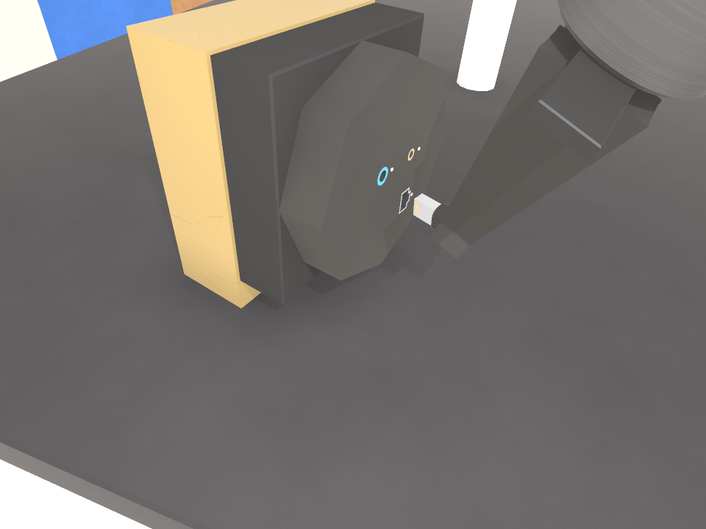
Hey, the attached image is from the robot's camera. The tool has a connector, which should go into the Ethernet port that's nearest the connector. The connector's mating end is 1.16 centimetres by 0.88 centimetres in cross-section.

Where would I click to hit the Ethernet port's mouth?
(404, 200)

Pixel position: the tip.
(417, 203)

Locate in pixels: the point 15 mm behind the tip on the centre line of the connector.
(438, 216)

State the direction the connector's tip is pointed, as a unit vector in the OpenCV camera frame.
[-0.69, -0.51, 0.51]

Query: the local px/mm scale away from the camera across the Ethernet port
0.6

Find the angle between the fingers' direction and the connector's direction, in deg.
67°

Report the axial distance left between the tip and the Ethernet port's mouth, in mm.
8 mm

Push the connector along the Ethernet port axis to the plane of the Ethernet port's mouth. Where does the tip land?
(404, 198)

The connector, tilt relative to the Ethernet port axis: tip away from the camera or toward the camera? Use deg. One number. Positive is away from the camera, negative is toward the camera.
+9

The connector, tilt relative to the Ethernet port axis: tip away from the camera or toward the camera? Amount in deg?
away, 9°

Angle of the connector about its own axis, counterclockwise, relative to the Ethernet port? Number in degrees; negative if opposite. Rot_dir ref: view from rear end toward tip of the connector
+8

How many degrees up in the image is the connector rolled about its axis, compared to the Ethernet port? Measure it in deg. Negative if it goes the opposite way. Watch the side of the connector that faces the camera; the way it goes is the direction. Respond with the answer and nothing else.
-8

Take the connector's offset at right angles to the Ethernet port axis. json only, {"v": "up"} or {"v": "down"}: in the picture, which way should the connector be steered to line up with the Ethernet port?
{"v": "down"}

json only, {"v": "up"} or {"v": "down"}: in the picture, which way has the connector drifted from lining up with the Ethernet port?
{"v": "up"}

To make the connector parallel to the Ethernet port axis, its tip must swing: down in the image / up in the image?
down

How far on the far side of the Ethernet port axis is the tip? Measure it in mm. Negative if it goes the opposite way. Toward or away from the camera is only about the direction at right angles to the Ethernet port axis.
-1
